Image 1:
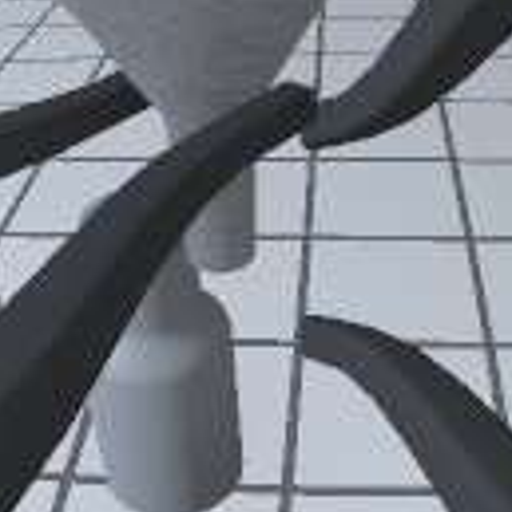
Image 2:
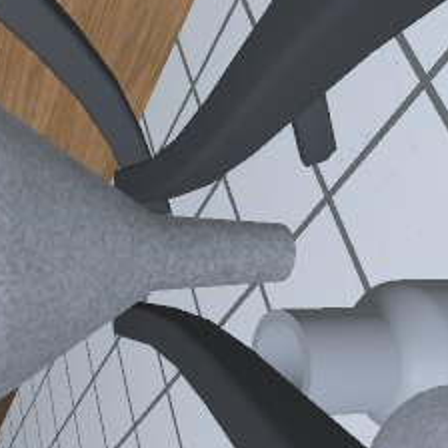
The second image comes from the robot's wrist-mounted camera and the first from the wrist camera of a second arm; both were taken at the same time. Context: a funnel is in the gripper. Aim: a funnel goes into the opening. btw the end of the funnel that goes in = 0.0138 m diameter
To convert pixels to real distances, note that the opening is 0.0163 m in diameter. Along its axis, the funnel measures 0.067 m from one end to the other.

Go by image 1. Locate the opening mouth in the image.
[135, 215]
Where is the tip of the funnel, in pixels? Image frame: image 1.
[221, 253]
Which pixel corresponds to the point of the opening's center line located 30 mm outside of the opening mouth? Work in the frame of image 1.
[114, 62]
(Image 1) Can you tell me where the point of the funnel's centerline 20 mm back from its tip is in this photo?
[212, 147]
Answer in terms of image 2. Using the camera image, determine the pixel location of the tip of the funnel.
[279, 252]
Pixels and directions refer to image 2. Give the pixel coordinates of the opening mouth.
[279, 363]
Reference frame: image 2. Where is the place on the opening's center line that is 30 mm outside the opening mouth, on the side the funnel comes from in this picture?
[132, 370]
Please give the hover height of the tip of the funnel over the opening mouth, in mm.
0.6
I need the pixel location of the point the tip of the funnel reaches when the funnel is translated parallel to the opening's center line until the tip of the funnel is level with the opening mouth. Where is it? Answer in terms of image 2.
[281, 252]
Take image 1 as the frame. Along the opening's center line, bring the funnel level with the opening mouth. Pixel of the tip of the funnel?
[221, 256]
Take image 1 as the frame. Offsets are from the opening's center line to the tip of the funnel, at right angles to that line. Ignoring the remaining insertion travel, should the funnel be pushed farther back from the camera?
Yes.
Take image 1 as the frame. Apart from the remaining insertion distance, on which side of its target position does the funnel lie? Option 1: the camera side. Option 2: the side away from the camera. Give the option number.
1
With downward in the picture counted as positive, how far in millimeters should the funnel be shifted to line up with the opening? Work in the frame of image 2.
+21.0 mm
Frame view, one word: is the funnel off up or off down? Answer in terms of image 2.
up
